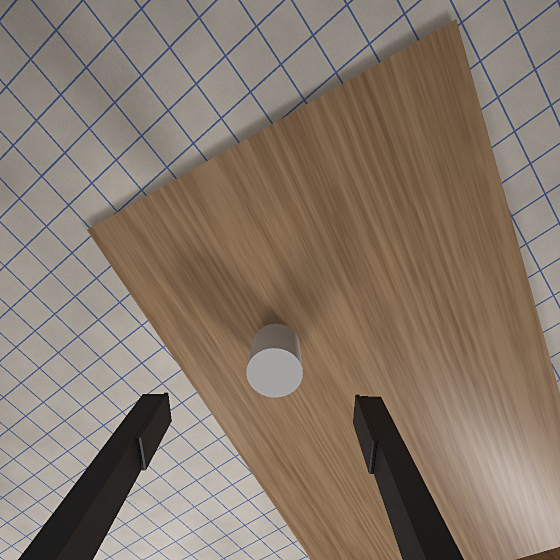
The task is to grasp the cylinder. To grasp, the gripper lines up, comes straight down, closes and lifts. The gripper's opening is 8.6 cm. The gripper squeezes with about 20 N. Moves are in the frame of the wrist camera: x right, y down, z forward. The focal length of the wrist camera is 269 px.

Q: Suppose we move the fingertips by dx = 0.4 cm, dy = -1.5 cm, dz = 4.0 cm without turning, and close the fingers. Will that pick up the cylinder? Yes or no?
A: Yes

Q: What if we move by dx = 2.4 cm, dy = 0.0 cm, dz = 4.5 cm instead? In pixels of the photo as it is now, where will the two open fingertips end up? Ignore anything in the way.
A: [236, 373] and [372, 374]

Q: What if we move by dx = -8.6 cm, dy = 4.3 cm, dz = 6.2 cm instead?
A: [83, 426] and [206, 428]

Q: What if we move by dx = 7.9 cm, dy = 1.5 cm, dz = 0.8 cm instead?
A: [334, 429] and [508, 431]

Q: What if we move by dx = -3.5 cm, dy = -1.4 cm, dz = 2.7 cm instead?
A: [128, 359] and [278, 361]
